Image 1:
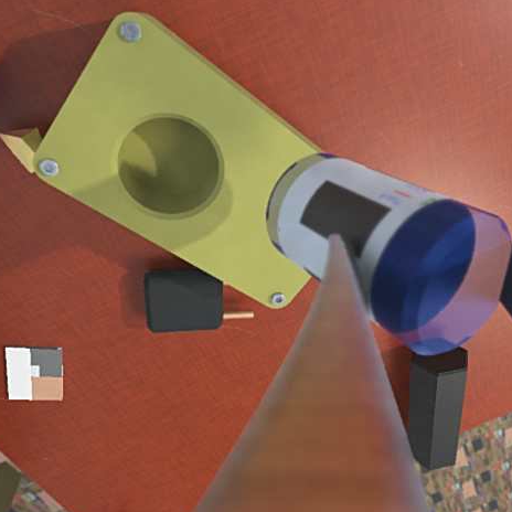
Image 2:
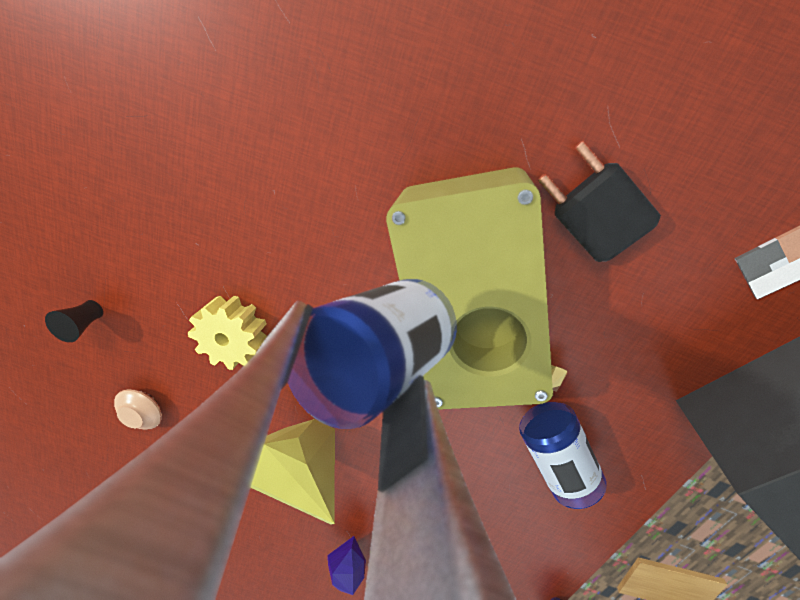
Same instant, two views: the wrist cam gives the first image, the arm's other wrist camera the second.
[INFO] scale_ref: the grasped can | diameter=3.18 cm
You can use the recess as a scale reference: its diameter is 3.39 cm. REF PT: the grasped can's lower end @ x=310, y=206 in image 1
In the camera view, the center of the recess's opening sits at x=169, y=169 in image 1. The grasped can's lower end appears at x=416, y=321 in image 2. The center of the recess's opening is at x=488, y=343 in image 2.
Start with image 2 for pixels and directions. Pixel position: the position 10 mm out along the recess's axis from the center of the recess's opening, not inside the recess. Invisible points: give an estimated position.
x=489, y=355
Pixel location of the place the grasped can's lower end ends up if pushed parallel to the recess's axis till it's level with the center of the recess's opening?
x=425, y=282
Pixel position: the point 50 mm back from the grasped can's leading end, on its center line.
x=339, y=365
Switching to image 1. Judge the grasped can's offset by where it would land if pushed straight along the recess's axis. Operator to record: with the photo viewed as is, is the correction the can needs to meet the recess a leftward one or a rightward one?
Leftward
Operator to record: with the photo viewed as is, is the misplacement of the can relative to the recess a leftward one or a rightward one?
Rightward
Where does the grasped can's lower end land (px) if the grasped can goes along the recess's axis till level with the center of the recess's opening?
x=287, y=170
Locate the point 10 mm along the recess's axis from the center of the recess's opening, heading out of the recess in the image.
x=168, y=178
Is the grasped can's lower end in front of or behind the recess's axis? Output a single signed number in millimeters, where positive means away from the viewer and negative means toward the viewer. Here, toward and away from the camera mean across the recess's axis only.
10.3
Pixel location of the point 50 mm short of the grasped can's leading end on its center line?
x=448, y=281
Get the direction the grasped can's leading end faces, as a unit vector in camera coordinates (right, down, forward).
[-0.53, -0.39, 0.75]
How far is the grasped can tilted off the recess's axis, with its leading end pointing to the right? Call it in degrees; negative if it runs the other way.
-21
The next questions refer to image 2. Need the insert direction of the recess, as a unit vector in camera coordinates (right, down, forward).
[0.16, -0.44, 0.89]
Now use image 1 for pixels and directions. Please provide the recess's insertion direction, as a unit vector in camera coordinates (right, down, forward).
[-0.18, -0.45, 0.87]
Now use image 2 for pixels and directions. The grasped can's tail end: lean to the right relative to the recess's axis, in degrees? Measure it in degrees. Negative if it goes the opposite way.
-16
